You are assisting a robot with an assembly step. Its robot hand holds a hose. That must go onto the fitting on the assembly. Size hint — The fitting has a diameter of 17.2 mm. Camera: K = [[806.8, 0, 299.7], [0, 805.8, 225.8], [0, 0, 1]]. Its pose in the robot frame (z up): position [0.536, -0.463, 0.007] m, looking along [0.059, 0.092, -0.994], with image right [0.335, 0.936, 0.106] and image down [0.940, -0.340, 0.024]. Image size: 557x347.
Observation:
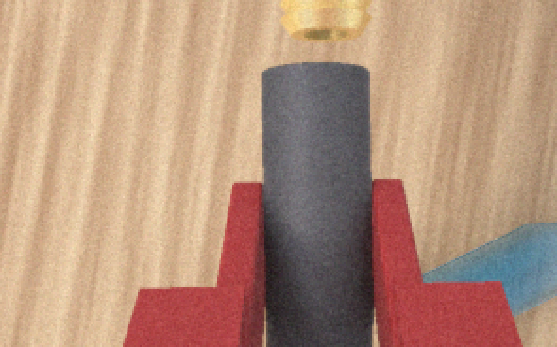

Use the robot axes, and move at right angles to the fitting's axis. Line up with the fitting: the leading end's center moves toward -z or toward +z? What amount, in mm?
+z, 2.3 mm

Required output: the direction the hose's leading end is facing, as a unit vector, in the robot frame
[-0.95, 0.32, -0.01]

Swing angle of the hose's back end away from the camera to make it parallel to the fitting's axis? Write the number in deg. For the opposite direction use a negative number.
0

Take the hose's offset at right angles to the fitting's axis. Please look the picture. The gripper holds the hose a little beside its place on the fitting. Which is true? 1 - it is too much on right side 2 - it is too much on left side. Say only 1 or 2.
2

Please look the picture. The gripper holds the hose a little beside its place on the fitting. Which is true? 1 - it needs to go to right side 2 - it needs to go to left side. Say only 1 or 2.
1
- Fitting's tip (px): (326, 34)
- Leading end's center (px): (315, 72)
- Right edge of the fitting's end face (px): (362, 33)
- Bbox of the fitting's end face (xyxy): [290, 26, 361, 42]
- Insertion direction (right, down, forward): [-0.02, -1.00, -0.01]
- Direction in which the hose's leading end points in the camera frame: [-0.02, -1.00, -0.01]
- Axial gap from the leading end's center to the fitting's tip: 6.6 mm
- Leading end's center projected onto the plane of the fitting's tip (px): (314, 37)
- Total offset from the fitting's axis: 3.0 mm
